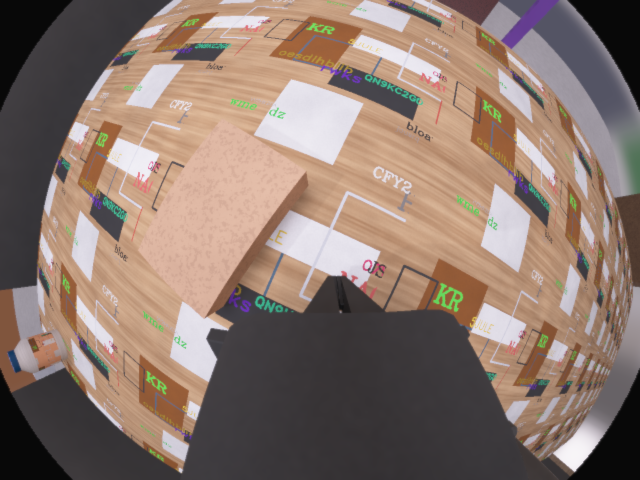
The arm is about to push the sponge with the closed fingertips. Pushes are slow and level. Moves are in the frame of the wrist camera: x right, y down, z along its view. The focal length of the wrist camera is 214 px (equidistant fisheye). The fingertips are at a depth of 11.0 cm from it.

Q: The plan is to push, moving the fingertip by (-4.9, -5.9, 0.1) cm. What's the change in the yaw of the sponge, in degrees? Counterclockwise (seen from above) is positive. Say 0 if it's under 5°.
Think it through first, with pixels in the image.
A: The push goes from (336, 278) to (248, 170).
In the image, it goes mostly up.
The center of mass is at (216, 216).
The push's line passes right of the center of mass.
Pushing up, right of the center of mass, turns it counterclockwise.
Answer: 31
